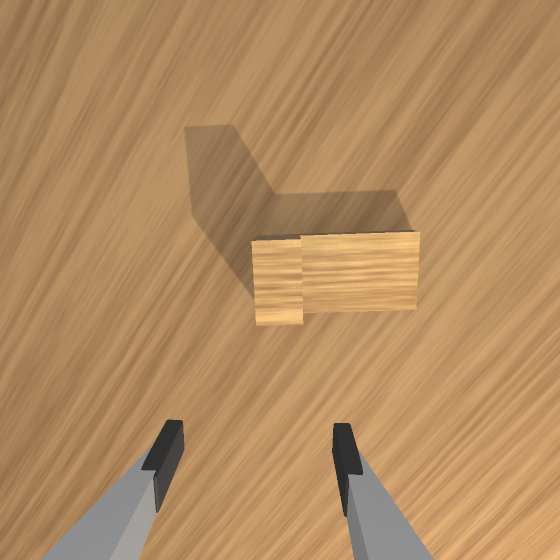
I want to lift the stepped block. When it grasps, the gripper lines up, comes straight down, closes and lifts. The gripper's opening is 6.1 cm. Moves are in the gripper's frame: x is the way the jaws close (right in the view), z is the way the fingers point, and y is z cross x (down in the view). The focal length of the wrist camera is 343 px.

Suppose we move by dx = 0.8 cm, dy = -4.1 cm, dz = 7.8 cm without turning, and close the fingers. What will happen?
The fingers miss it, and close on air.
